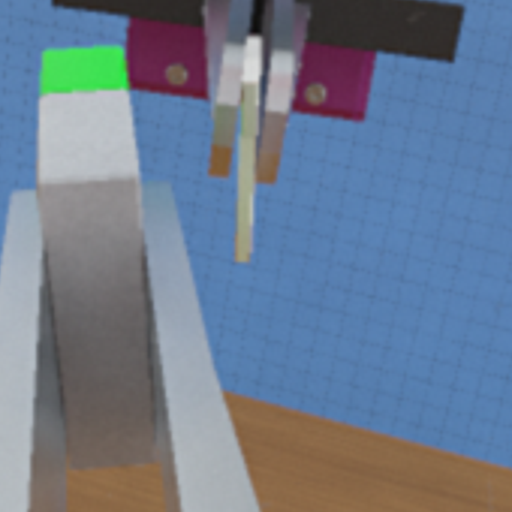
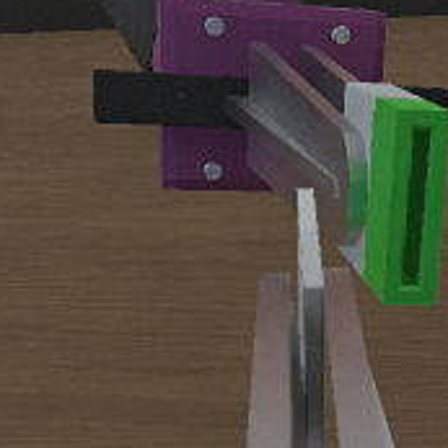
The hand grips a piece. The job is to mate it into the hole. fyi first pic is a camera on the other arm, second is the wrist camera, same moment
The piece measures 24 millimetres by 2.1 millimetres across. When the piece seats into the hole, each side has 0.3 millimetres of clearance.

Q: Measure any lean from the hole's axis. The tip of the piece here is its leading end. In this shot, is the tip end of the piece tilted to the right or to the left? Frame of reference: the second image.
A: It's tilted to the right.

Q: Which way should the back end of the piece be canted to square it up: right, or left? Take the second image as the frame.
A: It should be canted right.

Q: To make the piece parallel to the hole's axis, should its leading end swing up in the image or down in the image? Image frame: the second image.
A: Down

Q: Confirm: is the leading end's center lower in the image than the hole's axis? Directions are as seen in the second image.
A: Yes

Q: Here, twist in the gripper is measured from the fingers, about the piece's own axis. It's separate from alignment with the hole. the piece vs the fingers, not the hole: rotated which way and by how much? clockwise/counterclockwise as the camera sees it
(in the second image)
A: clockwise, 5°

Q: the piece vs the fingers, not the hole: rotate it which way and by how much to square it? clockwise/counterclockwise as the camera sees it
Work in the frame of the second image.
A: counterclockwise, 5°

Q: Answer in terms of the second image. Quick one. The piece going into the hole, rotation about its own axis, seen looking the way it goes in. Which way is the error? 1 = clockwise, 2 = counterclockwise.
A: 2
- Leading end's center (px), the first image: (246, 175)
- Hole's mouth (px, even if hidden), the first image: (93, 178)
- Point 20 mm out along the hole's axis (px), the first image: (90, 116)
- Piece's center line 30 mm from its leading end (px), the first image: (250, 120)
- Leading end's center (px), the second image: (306, 269)
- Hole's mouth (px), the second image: (417, 210)
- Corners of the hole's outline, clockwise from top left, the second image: (415, 130), (432, 130), (419, 286), (402, 286)
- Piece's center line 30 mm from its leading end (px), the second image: (314, 372)
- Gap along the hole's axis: 0.0117 m
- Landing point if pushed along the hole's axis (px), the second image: (291, 247)
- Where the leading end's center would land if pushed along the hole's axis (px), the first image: (259, 213)
